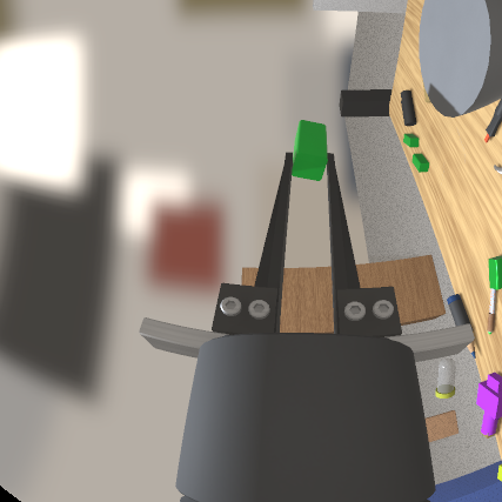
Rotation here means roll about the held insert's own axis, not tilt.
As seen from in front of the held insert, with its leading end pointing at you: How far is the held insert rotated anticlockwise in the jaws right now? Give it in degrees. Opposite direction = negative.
12
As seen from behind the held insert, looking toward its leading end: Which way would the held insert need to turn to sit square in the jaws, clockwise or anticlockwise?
anticlockwise
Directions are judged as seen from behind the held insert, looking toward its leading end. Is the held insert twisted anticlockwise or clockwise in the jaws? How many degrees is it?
12° clockwise
